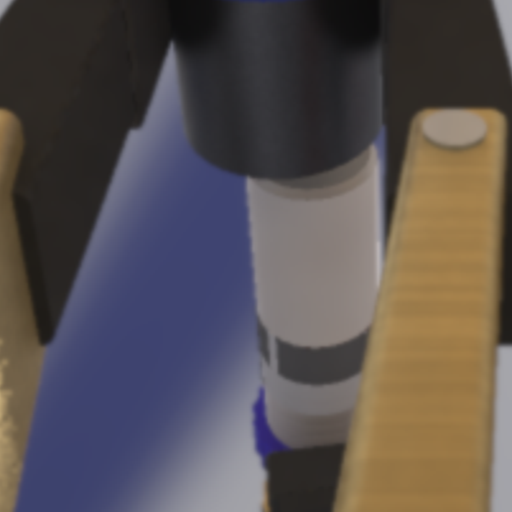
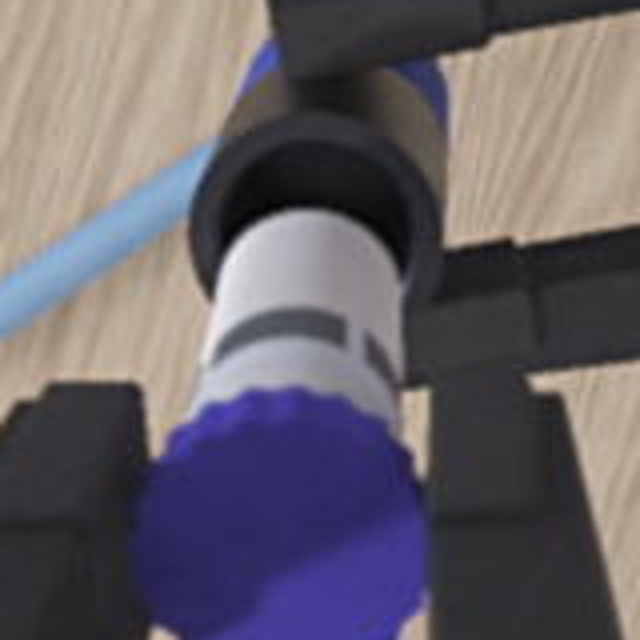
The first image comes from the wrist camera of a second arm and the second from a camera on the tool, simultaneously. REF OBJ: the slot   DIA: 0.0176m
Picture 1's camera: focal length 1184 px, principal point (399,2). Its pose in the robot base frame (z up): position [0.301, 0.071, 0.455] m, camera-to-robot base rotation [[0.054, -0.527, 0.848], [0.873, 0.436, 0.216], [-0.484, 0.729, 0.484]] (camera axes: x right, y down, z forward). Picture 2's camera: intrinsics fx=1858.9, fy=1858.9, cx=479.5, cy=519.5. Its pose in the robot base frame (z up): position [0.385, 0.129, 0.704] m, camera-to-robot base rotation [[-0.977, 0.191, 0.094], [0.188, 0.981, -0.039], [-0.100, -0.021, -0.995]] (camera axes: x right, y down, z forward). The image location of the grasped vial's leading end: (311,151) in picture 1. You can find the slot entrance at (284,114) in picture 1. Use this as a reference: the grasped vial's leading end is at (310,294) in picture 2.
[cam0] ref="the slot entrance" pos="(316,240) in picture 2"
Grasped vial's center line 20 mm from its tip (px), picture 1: (317,277)
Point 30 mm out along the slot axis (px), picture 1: (296,298)
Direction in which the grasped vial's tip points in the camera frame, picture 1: [0.00, -0.87, -0.49]
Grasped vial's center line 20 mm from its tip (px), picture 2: (301,382)
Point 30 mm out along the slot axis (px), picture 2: (286,367)
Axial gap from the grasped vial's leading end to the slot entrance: 6.2 mm
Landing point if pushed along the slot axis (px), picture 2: (315,271)
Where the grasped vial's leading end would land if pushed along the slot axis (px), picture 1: (309,110)
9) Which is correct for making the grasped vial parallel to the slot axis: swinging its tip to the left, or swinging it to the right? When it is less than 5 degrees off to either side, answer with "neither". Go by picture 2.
neither
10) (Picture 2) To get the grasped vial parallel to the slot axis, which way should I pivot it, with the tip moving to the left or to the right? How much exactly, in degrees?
2.2 degrees right
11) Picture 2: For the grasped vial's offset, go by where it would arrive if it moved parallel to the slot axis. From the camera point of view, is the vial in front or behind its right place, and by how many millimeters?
Behind, 2.9 mm
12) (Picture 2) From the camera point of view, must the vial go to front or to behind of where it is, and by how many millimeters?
To front, 2.9 mm
